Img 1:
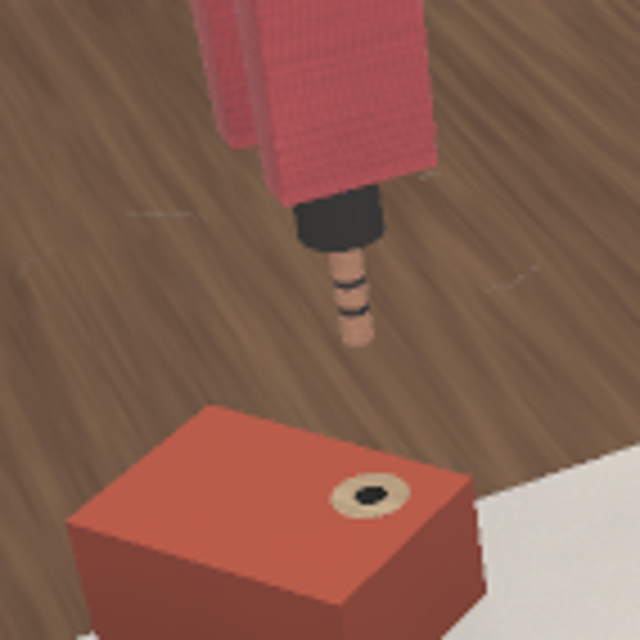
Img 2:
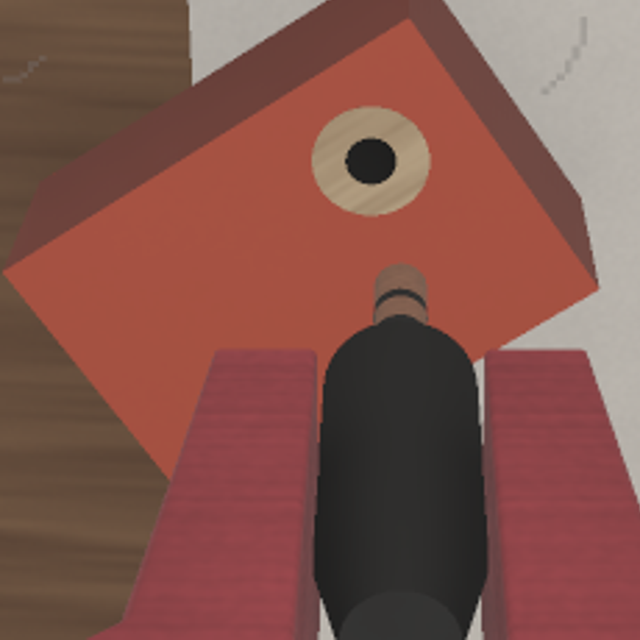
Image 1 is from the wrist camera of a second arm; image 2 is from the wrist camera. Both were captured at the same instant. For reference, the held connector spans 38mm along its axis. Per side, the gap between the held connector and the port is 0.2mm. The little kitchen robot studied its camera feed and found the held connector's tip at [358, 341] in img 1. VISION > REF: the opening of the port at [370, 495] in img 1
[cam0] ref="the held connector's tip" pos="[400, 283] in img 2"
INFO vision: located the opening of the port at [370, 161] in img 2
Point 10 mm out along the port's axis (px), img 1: [358, 425]
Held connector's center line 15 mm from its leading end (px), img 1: [340, 223]
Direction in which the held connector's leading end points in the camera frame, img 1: [0.01, 0.79, 0.61]
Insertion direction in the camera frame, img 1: [0.01, 0.79, 0.61]
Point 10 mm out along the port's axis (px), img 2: [369, 216]
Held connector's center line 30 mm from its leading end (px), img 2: [400, 543]
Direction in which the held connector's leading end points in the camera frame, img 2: [0.00, -0.31, 0.95]
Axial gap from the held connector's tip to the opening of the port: 22.3 mm
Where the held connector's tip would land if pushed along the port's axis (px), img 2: [400, 151]
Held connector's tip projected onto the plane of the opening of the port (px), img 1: [384, 503]
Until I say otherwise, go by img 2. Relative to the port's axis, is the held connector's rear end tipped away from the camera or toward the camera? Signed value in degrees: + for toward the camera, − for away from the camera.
0
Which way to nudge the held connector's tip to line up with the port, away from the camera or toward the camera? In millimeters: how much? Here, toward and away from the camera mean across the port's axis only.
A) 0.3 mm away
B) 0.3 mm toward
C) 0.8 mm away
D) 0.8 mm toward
C
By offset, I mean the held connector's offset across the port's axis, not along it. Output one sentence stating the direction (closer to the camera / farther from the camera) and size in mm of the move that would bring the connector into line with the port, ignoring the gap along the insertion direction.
Move it 0.8 mm farther from the camera.
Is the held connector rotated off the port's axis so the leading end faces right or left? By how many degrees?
0°
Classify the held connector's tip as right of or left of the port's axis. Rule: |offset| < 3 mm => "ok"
ok
